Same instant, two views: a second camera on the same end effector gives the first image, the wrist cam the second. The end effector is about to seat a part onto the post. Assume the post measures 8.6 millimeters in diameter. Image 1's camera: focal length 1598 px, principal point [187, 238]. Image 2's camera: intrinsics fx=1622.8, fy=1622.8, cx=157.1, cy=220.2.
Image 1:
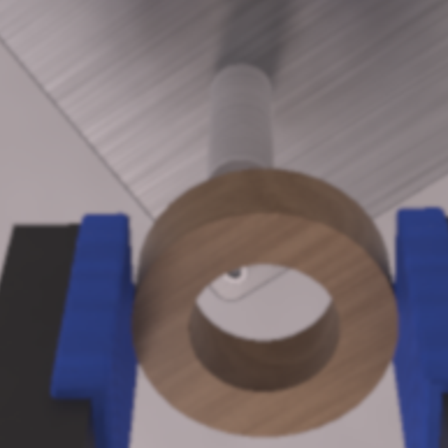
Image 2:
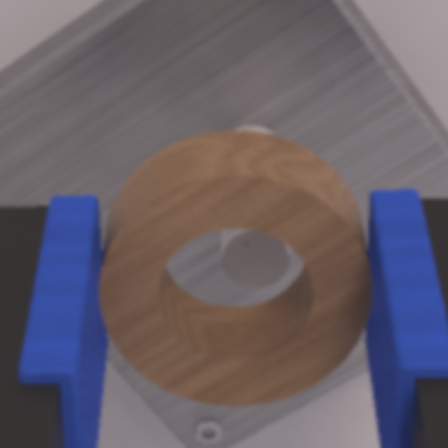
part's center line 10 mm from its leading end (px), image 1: [264, 324]
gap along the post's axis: 9.0 mm
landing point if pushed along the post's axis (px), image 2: [233, 207]
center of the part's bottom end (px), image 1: [263, 279]
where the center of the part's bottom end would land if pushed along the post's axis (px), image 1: [262, 242]
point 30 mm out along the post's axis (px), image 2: [261, 401]
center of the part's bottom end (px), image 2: [234, 245]
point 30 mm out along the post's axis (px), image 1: [239, 321]
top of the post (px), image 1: [240, 190]
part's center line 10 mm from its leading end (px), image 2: [235, 289]
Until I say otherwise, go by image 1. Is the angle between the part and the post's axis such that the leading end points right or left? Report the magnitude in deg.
0 degrees
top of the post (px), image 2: [255, 259]
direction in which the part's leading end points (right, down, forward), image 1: [0.03, -0.50, 0.87]
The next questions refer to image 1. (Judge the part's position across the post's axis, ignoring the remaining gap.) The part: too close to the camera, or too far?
Too far
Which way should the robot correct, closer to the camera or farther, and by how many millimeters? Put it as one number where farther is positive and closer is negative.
-7.5 mm
